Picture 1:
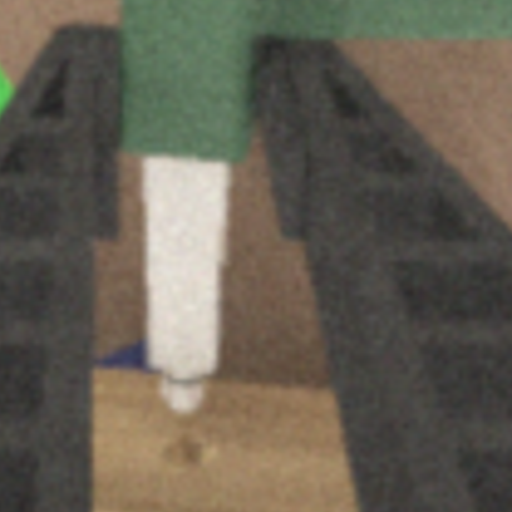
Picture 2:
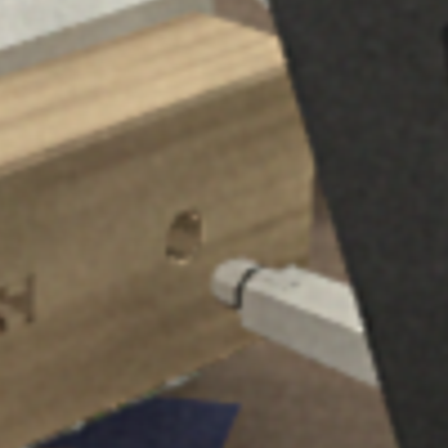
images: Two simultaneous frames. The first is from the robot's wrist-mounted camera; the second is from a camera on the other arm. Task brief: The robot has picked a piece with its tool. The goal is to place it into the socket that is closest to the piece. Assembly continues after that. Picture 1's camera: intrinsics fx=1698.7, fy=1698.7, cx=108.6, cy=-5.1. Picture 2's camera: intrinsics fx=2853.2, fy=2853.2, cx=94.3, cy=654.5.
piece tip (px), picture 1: (183, 401)
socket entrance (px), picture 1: (189, 450)
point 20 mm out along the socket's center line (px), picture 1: (192, 286)
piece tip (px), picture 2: (224, 278)
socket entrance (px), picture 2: (185, 236)
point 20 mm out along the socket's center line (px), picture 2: (352, 302)
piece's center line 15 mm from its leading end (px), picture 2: (349, 328)
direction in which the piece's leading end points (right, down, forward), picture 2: [-0.71, -0.37, 0.60]
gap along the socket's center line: 3.9 mm
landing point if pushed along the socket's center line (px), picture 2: (193, 266)
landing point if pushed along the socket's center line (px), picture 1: (183, 431)
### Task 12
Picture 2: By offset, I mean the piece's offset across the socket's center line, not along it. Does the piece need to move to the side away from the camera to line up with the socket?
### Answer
No
